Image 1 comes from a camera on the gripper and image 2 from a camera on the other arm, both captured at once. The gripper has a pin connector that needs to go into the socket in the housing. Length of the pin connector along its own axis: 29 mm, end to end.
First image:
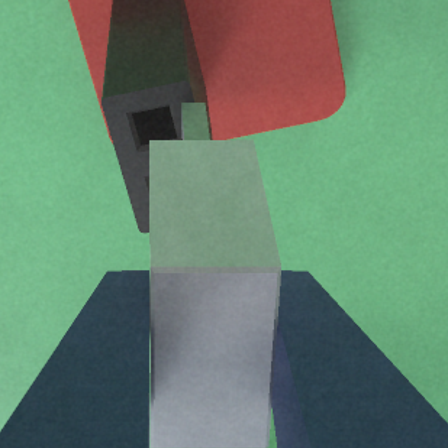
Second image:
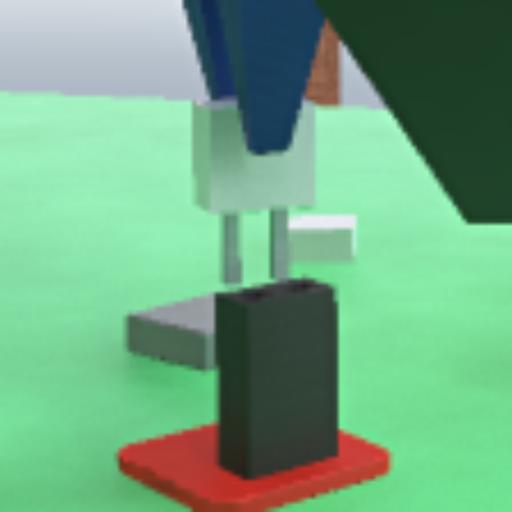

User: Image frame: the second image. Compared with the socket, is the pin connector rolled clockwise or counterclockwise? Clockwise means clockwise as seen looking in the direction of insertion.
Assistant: Clockwise
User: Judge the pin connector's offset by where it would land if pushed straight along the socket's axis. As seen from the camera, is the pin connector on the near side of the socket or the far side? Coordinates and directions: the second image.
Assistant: far
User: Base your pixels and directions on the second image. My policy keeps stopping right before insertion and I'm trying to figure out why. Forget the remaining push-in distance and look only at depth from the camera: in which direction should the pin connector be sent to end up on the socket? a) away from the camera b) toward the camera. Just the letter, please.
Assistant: b
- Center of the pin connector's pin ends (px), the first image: (192, 146)
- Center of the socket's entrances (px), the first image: (163, 160)
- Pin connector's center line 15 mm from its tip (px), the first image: (200, 239)
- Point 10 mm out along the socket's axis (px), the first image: (165, 218)
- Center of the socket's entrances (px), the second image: (276, 290)
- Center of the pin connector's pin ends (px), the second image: (255, 281)
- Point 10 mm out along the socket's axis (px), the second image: (275, 229)
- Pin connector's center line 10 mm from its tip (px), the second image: (255, 220)
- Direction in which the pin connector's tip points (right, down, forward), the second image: [-0.01, 0.99, 0.14]
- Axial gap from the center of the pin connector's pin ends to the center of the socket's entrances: 1 mm
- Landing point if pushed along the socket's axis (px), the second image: (256, 288)
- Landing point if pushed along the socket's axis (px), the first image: (191, 141)
